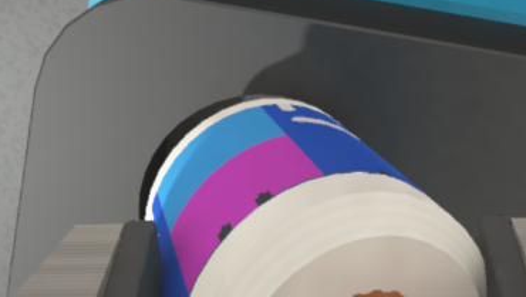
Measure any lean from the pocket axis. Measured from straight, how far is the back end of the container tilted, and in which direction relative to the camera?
5°, toward the camera
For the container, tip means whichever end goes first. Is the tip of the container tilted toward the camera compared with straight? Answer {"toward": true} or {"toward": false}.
{"toward": false}
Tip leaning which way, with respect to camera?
Away from the camera.
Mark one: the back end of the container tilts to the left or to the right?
right
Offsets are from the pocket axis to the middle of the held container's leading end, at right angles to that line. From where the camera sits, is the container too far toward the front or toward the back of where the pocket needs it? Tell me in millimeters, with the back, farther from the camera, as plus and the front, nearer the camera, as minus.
-2.7 mm
